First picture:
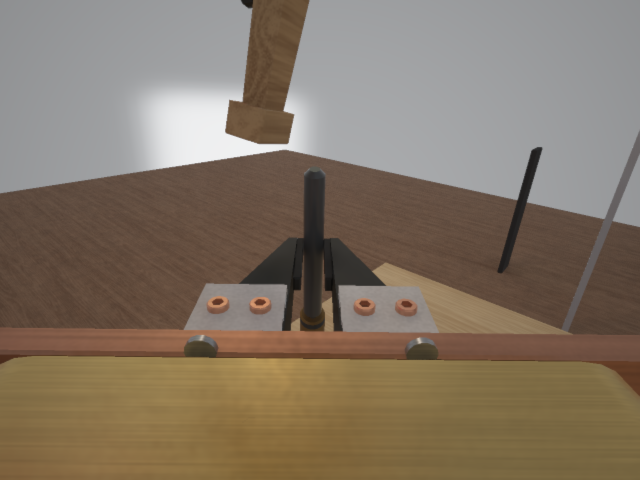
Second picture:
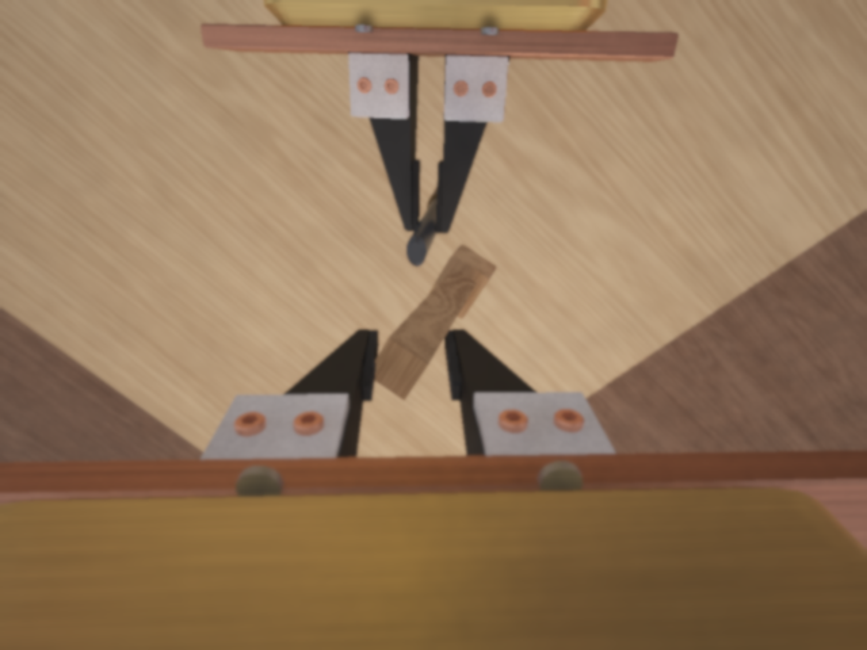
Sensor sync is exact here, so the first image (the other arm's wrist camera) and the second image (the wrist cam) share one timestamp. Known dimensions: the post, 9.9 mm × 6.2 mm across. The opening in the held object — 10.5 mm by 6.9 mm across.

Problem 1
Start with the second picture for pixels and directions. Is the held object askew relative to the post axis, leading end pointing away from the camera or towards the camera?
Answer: towards

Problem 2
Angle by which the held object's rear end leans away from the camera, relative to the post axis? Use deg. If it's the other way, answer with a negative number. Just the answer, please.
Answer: 7

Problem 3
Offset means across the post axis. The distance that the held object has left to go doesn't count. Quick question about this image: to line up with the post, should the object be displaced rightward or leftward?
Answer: It should be displaced leftward.

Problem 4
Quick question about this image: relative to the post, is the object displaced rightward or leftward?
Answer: It's displaced rightward.

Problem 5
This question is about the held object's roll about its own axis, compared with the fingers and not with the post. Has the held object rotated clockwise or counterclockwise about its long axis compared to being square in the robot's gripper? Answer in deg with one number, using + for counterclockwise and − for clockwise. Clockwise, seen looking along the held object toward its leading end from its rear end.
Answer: -26

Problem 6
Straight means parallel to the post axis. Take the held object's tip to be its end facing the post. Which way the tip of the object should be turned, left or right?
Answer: It should be turned to the left.

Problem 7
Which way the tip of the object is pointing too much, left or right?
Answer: It points too much to the right.

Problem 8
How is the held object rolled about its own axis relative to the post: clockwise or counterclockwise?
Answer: clockwise

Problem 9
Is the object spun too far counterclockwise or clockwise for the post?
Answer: Clockwise
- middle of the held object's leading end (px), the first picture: (257, 139)
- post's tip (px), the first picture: (314, 169)
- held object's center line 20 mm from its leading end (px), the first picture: (271, 61)
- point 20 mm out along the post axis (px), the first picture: (316, 92)
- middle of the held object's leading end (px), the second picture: (466, 275)
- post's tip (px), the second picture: (415, 252)
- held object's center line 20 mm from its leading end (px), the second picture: (442, 307)
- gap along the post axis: 7.5 mm
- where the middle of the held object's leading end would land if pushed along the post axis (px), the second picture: (468, 265)
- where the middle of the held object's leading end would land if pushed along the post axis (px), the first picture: (259, 165)
